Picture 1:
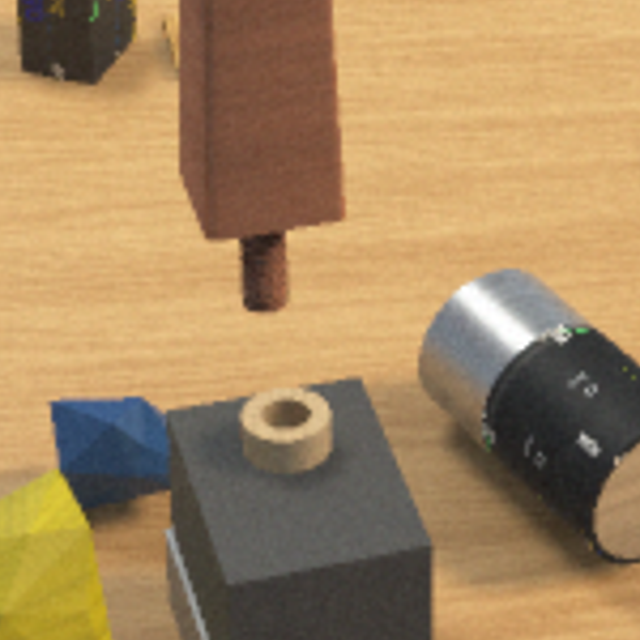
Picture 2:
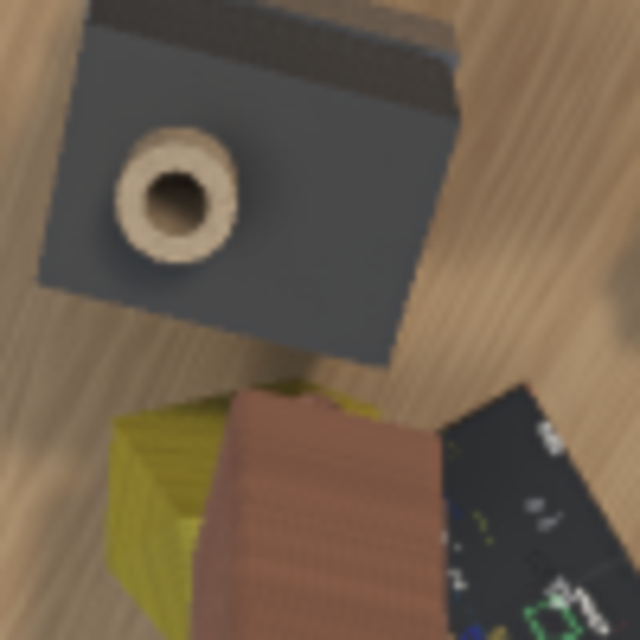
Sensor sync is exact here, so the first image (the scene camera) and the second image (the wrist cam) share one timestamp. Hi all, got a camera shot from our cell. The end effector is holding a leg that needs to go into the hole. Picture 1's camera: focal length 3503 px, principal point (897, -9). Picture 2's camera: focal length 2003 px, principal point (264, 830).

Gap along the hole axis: 41 mm
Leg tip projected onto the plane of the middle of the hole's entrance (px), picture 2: (313, 294)
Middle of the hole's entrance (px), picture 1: (285, 414)
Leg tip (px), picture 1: (265, 301)
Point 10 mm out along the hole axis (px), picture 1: (284, 369)
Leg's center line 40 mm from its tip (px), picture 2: (314, 583)
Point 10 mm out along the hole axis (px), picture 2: (172, 230)
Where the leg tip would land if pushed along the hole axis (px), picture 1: (271, 491)
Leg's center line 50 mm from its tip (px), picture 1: (257, 51)
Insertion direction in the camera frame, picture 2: [0.02, -0.59, 0.81]
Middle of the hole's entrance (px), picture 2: (176, 204)
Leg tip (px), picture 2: (313, 421)

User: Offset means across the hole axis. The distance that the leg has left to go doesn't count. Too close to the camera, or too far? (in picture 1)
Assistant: Too close.

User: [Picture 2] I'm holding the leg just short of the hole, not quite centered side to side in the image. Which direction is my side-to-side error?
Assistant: Rightward.

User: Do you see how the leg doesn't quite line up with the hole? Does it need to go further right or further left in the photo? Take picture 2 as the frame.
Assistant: It needs to go further left.

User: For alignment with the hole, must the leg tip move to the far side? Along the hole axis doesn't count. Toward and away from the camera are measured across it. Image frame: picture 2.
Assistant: No

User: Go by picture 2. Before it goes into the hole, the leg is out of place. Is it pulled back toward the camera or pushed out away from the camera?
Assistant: Pushed out
